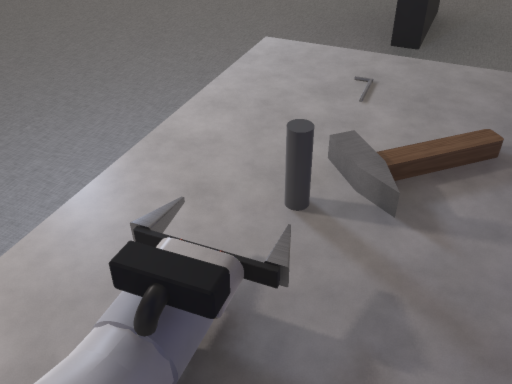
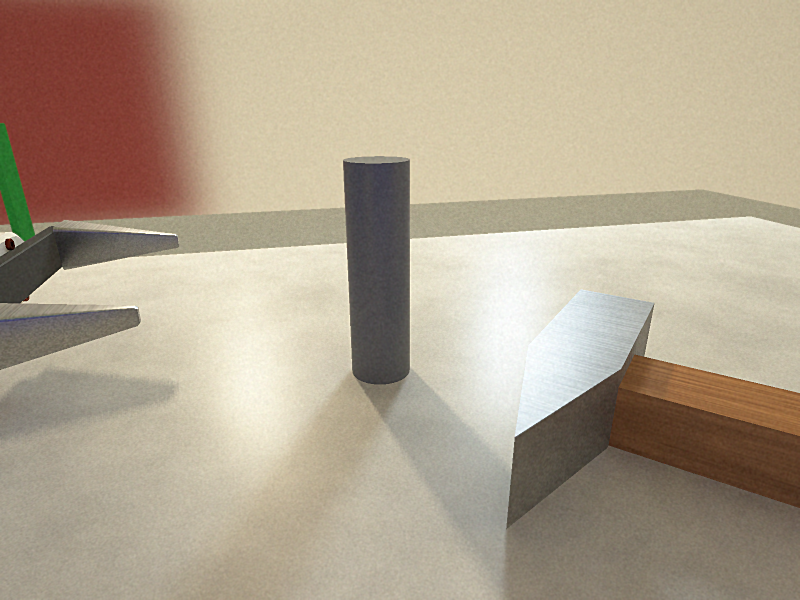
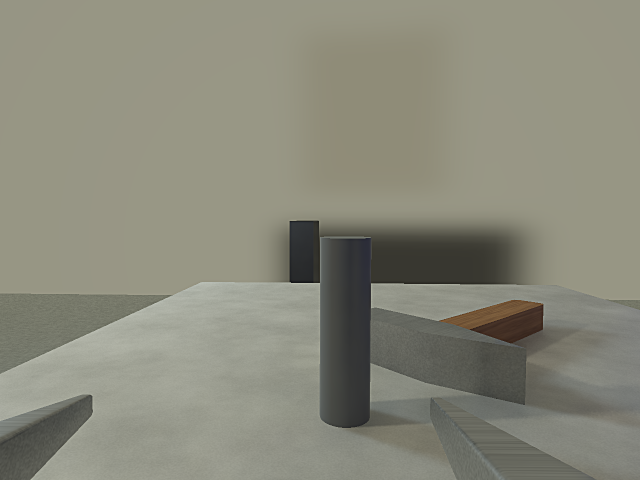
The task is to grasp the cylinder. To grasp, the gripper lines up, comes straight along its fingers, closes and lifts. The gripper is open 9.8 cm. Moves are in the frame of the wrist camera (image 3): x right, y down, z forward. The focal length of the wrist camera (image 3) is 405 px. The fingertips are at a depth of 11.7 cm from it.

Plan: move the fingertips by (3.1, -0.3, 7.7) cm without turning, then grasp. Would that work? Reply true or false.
false
